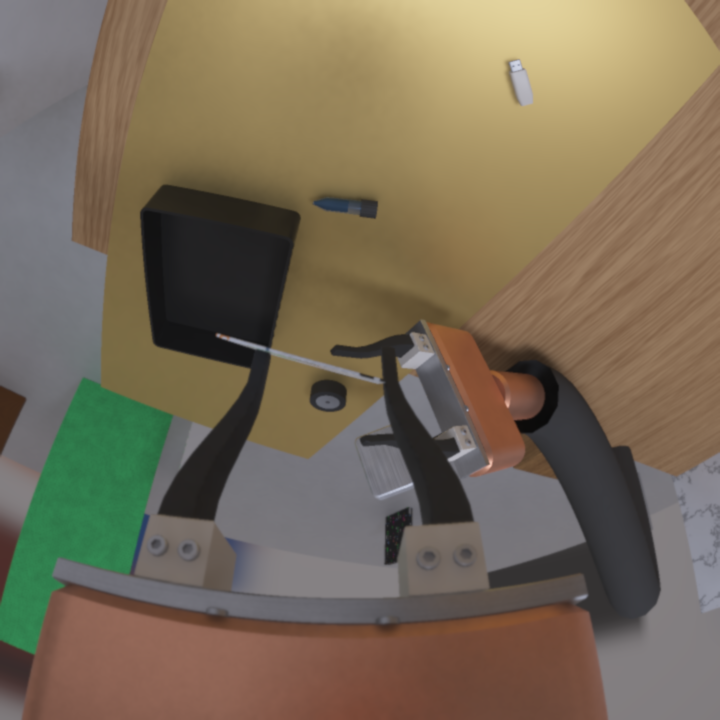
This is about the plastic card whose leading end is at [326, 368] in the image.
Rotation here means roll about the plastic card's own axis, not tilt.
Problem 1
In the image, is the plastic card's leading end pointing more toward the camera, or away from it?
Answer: away

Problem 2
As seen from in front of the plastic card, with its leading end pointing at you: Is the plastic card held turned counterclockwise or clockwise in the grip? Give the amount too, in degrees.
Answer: counterclockwise, 15.6°

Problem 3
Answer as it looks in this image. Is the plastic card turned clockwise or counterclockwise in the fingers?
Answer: clockwise

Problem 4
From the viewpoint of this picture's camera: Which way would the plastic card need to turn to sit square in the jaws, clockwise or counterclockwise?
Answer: counterclockwise
